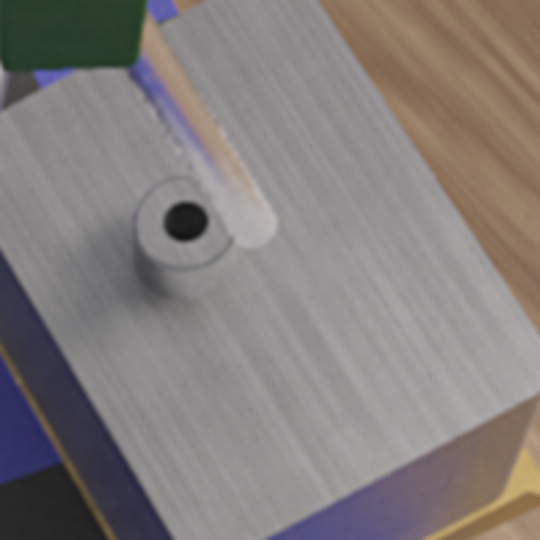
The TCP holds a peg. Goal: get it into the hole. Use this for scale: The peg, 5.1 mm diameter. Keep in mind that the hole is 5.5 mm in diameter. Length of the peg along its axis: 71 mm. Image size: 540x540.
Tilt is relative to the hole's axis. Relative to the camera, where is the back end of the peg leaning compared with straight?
Toward the camera

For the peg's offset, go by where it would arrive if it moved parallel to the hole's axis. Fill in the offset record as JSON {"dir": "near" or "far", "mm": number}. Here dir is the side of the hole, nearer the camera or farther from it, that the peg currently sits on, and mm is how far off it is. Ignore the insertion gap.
{"dir": "near", "mm": 5.8}

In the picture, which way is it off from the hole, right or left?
right

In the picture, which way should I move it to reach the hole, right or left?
left

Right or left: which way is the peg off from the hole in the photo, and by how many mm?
Right, 8.1 mm

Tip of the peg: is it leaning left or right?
Right.

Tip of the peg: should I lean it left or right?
Left.

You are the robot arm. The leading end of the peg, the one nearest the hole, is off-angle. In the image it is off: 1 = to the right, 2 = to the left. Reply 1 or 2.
1
